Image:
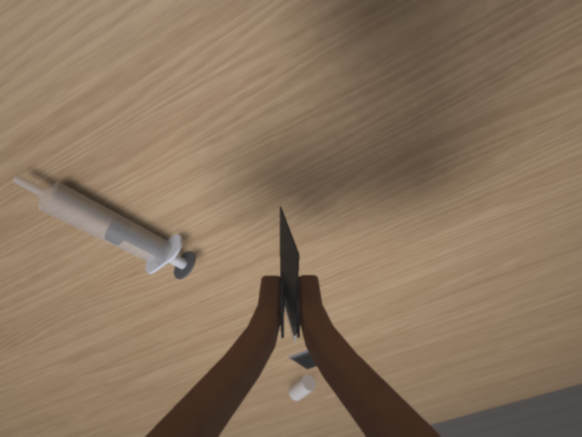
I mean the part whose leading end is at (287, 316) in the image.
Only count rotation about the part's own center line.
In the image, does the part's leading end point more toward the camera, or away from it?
away
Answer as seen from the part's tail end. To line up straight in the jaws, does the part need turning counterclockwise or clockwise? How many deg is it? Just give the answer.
clockwise, 14.1°
